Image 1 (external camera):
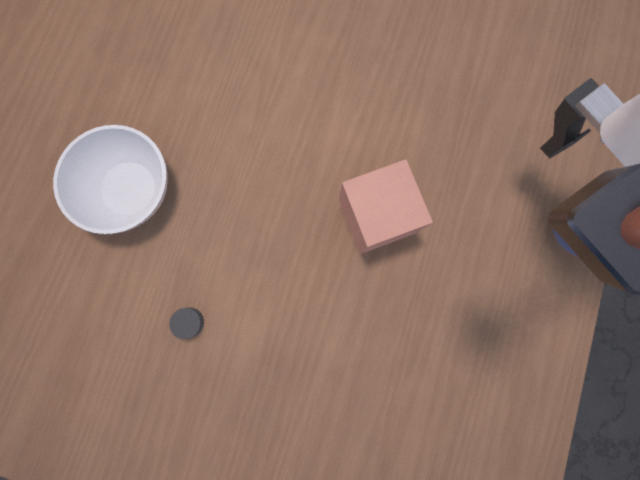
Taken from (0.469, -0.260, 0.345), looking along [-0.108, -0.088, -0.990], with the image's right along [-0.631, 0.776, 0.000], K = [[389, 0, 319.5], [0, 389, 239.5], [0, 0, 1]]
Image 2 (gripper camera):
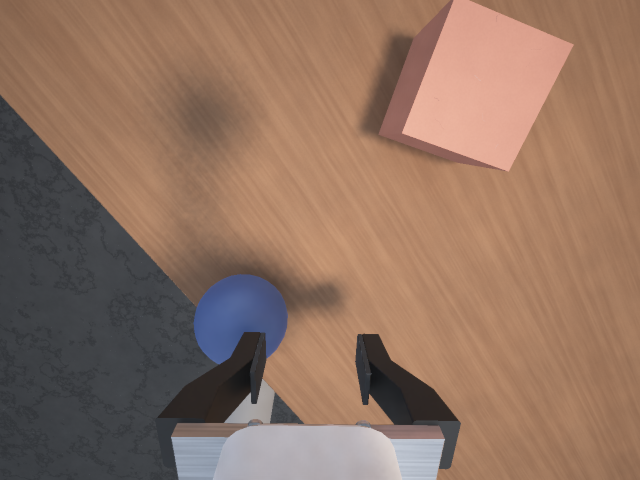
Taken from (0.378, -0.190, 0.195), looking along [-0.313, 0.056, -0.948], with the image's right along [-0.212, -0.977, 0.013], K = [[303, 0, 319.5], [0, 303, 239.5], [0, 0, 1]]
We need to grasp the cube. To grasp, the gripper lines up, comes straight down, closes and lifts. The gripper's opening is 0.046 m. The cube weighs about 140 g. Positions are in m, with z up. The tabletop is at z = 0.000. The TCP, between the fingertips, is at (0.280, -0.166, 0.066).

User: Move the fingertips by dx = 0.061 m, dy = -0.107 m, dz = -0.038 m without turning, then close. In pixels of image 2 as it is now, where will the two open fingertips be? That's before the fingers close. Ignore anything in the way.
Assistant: (436, 174) and (519, 176)

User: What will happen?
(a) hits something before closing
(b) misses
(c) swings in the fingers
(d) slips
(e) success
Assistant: d

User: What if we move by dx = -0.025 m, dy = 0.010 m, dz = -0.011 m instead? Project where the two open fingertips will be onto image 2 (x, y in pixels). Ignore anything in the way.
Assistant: (263, 373) and (343, 374)

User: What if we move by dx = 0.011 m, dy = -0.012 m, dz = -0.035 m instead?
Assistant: (289, 291) and (365, 292)

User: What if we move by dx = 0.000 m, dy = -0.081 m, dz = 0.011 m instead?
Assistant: (433, 329) and (532, 331)

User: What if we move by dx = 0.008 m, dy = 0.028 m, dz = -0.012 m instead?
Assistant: (215, 328) and (300, 330)
